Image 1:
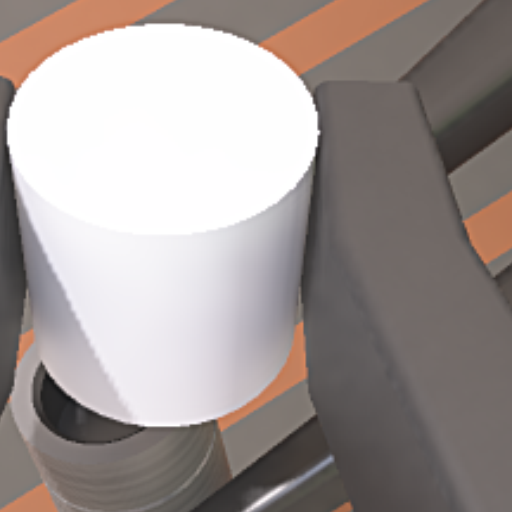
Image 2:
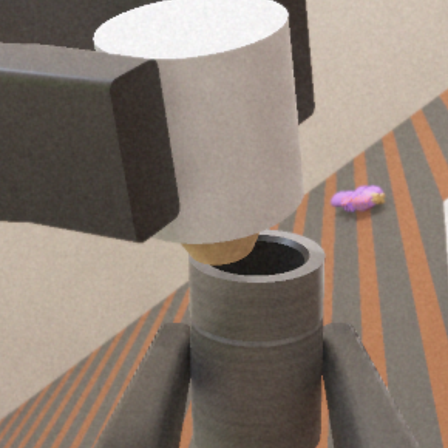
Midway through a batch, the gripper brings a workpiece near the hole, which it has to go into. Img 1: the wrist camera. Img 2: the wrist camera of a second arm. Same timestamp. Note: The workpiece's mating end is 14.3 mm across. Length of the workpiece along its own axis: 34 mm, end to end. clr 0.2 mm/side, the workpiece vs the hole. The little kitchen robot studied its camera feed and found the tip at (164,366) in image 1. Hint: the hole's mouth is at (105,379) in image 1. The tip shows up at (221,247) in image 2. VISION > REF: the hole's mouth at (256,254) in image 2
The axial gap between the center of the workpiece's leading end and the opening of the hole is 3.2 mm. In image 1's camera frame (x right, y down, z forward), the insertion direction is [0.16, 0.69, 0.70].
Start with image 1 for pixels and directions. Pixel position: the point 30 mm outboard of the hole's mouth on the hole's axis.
(33,182)

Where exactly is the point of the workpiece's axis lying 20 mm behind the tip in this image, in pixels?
(164,236)

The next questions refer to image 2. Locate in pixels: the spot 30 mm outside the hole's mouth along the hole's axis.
(256,60)

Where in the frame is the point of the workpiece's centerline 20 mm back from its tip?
(204,123)

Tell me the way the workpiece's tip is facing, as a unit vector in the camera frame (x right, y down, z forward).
[0.10, 0.89, 0.44]

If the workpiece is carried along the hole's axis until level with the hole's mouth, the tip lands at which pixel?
(221,267)

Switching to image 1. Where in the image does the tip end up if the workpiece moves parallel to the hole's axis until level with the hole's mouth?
(170,384)

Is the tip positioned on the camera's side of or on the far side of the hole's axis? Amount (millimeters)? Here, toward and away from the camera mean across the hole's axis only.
4 mm to the camera's side

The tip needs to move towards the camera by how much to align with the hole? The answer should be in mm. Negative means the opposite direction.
-4

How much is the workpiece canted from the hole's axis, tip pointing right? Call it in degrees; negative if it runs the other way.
-10

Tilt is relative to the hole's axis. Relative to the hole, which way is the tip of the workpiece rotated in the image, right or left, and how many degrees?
Left, 10 degrees

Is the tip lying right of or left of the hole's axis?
right

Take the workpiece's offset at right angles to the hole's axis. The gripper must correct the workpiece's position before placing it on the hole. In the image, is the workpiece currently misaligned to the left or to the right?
To the right

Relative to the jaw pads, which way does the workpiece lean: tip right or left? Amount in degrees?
0 deg

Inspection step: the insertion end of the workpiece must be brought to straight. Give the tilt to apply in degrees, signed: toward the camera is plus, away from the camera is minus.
3°

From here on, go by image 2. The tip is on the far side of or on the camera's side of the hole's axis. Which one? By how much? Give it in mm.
5 mm to the camera's side
